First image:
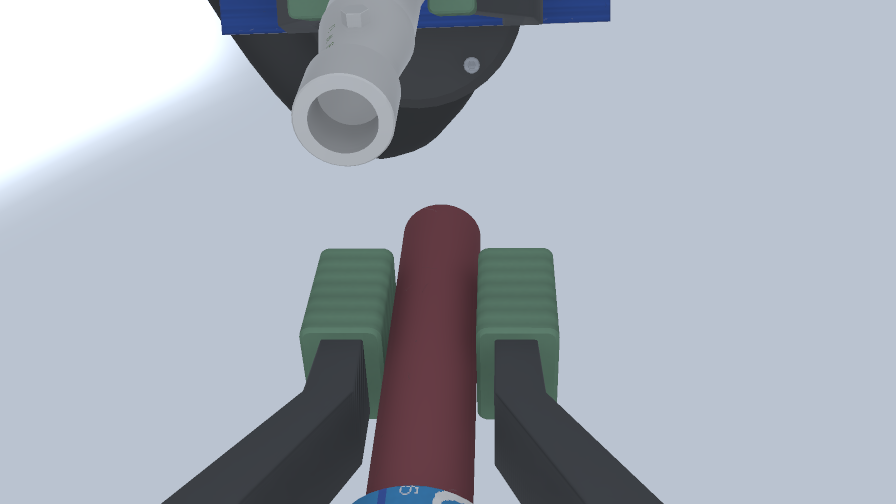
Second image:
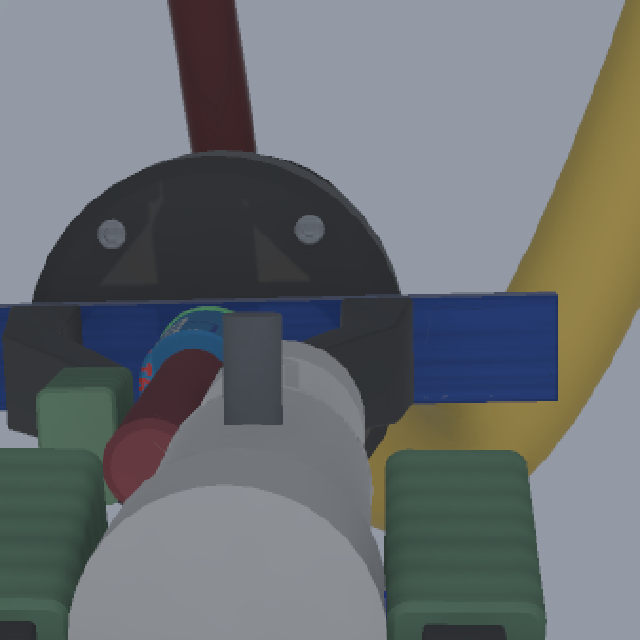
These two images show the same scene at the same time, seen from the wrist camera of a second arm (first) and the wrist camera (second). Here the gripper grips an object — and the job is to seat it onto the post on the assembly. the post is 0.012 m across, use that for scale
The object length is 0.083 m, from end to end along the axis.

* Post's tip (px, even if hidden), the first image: (442, 232)
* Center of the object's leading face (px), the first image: (342, 121)
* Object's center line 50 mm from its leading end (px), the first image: (374, 12)
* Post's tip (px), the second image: (149, 467)
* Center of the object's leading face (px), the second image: (283, 419)
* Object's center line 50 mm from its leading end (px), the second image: (256, 525)
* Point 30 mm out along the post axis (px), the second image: (117, 527)
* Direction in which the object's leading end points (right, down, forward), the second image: [0.05, -0.19, 0.98]
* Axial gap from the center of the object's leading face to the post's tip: 20.0 mm
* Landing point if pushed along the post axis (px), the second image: (291, 388)
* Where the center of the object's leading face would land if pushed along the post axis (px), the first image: (325, 181)
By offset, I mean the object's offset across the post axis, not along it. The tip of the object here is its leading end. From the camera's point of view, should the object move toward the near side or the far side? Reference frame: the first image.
Toward the far side.
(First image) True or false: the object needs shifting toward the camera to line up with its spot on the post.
False
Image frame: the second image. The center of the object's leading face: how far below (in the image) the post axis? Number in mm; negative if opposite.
-9.9
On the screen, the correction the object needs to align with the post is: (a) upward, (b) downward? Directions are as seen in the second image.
(b) downward
